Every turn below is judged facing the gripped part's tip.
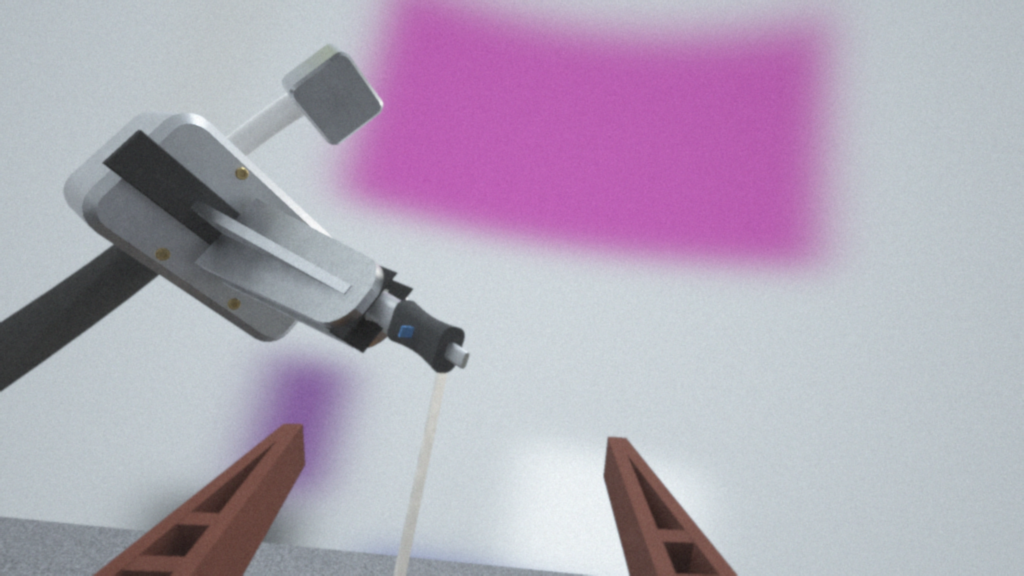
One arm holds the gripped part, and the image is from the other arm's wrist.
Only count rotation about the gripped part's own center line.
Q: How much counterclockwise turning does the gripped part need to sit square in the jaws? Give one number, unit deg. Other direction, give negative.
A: -29
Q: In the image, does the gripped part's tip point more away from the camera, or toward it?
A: toward
